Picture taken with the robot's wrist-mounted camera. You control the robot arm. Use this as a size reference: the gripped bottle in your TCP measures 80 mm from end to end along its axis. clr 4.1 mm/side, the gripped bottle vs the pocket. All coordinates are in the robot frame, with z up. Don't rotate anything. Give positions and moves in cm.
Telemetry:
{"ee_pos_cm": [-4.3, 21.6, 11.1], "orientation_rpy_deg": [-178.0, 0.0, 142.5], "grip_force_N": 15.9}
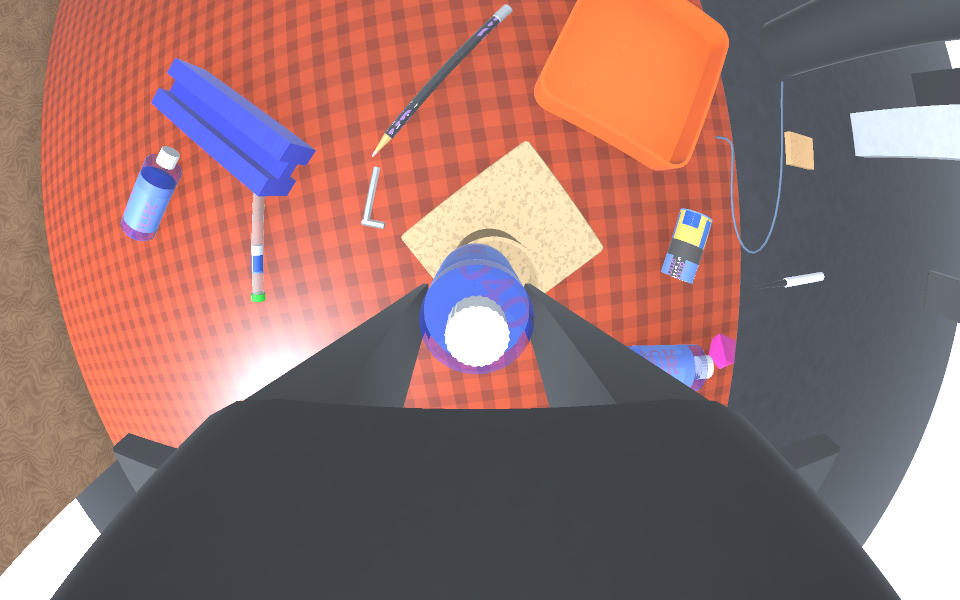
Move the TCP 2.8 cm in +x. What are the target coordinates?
[-1.5, 21.6, 11.1]
